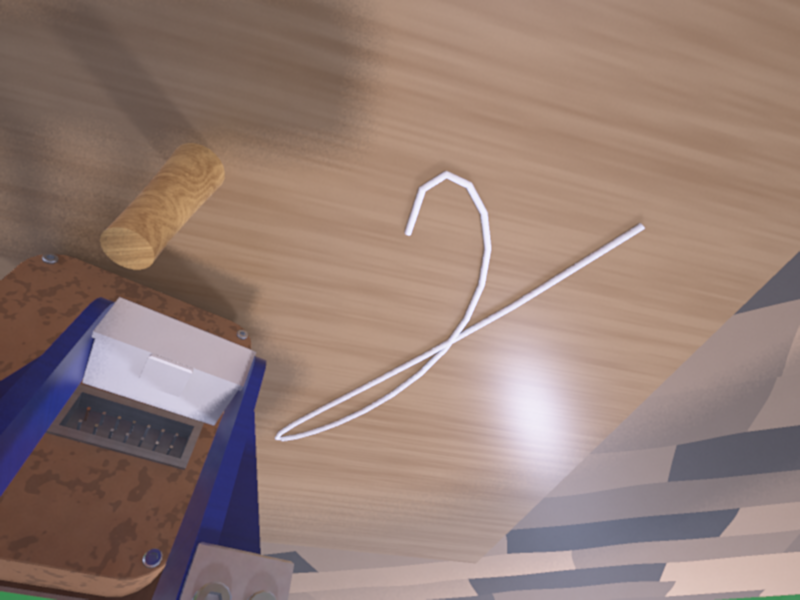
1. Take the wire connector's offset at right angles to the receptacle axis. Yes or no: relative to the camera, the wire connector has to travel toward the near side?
No
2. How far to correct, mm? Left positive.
3.1 mm
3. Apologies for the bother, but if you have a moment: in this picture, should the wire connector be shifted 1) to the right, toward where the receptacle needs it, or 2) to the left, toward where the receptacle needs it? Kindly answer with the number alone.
2
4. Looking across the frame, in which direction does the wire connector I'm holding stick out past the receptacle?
To the right.
